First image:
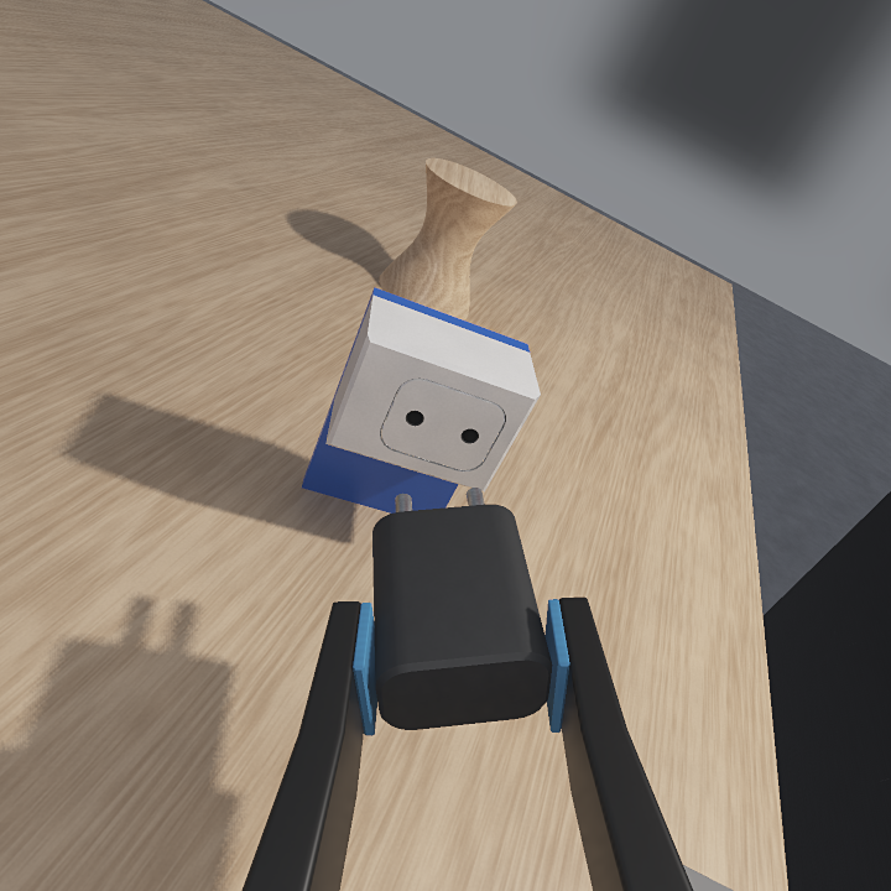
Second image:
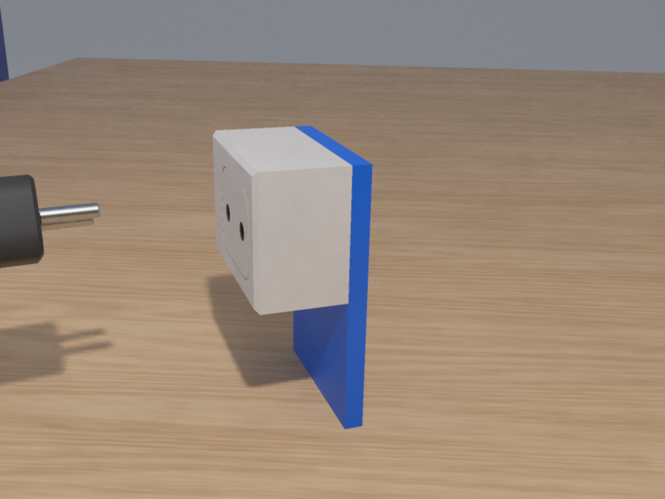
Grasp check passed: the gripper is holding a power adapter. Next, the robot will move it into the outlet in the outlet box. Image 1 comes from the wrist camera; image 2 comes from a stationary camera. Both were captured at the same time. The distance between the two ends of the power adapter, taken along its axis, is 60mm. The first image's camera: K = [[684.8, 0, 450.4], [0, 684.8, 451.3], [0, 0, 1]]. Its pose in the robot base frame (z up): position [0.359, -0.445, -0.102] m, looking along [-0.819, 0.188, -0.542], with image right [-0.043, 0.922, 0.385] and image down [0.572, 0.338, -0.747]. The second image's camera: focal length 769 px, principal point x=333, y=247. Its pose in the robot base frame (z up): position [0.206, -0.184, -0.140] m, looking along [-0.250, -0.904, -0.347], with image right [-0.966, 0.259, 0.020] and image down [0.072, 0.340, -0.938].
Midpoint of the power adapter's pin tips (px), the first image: x=438, y=495
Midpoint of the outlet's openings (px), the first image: x=442, y=427
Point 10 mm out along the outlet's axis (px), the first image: x=443, y=445
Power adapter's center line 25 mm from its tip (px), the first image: x=448, y=565
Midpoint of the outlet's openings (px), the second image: x=234, y=221
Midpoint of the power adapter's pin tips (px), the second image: x=95, y=214
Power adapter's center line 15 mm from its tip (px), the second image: x=41, y=219
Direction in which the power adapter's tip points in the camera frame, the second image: [0.91, -0.13, 0.39]
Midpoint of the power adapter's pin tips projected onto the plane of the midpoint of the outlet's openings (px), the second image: x=231, y=203
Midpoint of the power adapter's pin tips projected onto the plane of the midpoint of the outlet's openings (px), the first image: x=436, y=411

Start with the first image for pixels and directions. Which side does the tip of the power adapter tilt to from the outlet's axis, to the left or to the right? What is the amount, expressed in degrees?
4° left

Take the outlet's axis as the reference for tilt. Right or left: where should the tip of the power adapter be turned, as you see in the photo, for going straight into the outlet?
right

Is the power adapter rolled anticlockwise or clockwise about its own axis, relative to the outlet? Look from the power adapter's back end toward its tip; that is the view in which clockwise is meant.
Anticlockwise

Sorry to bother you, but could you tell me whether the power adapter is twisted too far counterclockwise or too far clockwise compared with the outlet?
Counterclockwise

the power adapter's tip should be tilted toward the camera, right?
no

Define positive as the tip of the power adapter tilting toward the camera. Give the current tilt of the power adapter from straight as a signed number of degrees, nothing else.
2

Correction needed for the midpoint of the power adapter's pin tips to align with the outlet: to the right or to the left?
Right

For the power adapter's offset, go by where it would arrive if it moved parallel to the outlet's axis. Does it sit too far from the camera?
No.

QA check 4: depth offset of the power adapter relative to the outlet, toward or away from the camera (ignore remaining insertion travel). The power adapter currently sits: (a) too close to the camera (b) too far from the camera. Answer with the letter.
a

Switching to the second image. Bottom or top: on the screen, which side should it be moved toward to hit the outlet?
bottom

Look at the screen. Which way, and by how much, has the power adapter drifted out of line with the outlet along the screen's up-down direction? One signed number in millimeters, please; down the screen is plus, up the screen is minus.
-6 mm
